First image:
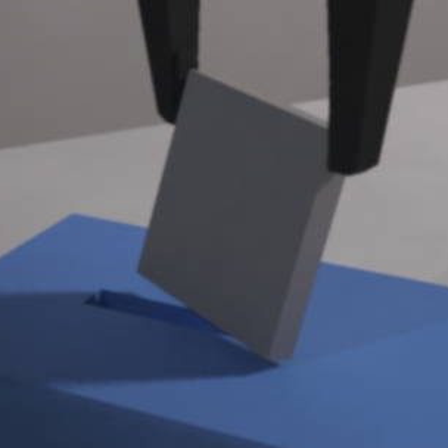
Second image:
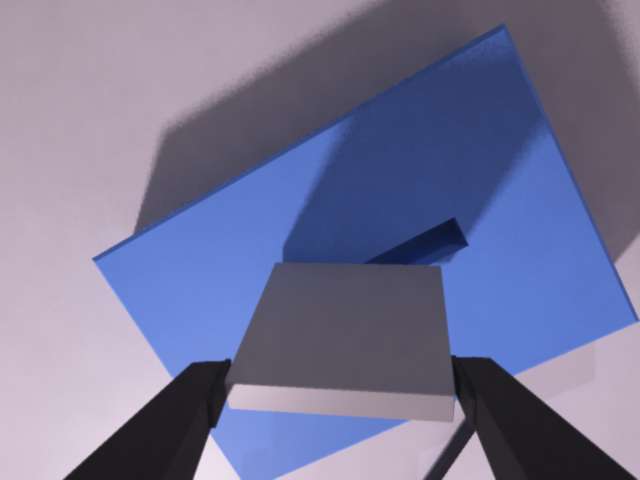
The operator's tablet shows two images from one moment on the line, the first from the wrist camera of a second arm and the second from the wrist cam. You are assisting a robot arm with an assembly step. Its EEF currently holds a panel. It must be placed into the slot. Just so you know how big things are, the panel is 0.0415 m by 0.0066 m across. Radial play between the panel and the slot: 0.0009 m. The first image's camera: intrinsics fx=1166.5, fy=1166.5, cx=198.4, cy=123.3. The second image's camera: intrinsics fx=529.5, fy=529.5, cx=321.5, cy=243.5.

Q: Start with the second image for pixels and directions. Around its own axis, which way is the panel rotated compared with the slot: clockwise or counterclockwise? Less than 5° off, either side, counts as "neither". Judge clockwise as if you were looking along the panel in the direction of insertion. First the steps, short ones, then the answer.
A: Across its leading end, its midline runs from (276, 272) to (440, 276)
Matched to the slot, that would run from (288, 303) to (432, 242)
So it's rolled about 27° clockwise
=> clockwise

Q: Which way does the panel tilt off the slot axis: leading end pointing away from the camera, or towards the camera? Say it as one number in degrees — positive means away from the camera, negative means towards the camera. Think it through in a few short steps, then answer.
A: If it were straight, the panel would be seen about 19° from end-on
It's seen about 32° from end-on
Its tail end leans 32 - 19 = 13° away from the camera, so its leading end points towards the camera
=> -13
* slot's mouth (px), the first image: (185, 316)
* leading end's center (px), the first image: (209, 313)
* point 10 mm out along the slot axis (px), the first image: (187, 271)
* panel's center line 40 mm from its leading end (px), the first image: (263, 121)
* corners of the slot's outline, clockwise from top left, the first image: (82, 303), (101, 288), (292, 330), (278, 347)
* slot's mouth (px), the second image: (384, 269)
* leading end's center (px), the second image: (356, 274)
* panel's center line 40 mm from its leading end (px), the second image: (339, 385)
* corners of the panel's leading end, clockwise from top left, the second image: (275, 261), (440, 265), (439, 287), (278, 283)
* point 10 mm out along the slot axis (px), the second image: (386, 282)
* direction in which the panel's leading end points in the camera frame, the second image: [0.14, -0.47, 0.87]
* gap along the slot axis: 3.5 mm
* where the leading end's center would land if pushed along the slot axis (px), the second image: (356, 270)
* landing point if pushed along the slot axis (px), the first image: (208, 329)
